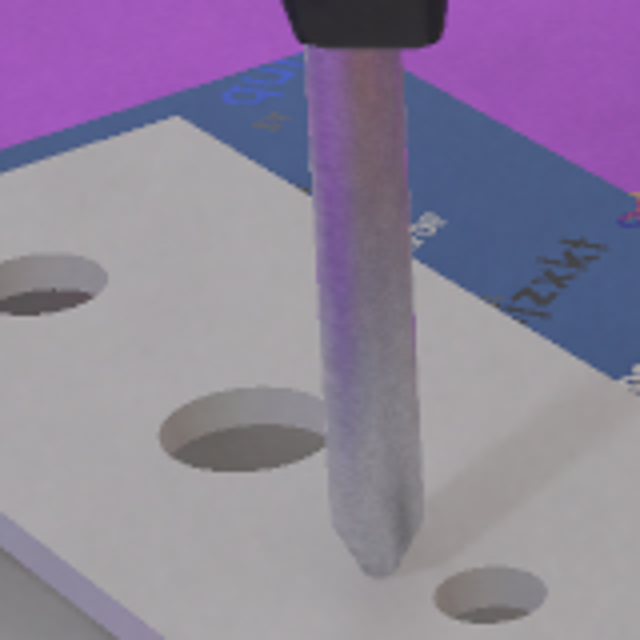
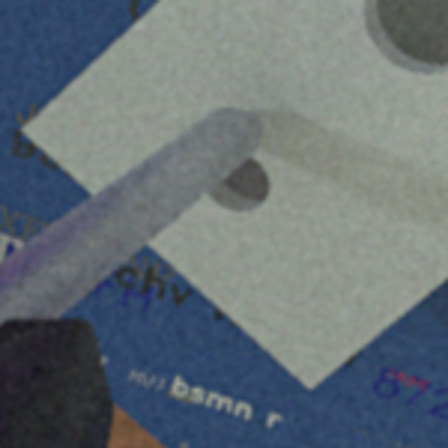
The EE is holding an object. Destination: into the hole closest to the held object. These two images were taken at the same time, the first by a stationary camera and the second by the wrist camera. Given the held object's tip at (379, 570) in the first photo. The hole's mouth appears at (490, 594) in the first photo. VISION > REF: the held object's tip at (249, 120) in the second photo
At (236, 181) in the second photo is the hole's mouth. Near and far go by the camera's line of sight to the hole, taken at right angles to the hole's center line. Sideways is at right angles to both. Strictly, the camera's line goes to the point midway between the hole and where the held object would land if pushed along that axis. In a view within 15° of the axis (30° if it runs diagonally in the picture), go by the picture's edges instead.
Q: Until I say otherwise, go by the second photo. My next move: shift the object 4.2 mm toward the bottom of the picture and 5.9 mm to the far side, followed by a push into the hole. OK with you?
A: No. Tilt the object's back end 3° toward the top of the picture and 2° to the far side, pivoting on its tip. Then make that move, and guide it straight in.
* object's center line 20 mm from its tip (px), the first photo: (363, 254)
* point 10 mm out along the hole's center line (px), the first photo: (478, 441)
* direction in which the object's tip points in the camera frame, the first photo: [0.06, 0.95, 0.30]
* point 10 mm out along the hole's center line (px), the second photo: (170, 230)
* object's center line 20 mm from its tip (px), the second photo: (119, 220)
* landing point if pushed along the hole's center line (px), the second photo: (251, 119)
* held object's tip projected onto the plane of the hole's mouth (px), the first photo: (380, 573)

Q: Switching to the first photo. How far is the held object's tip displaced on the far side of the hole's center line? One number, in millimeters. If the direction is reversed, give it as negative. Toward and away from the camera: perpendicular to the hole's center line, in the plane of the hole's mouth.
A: 3.5

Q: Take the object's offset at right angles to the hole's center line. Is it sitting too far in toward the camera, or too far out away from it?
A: Too far out away from it
